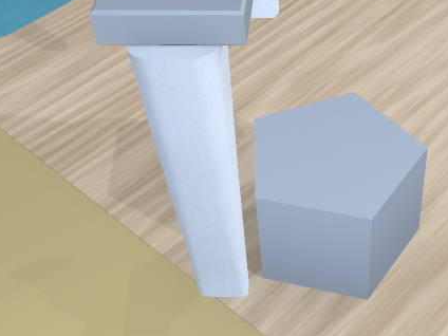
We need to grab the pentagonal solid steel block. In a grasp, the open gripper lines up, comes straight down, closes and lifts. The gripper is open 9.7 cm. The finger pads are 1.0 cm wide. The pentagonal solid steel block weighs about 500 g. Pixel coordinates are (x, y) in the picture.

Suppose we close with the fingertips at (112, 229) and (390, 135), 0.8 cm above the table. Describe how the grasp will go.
A finger catches its edge, and pushes it aside.
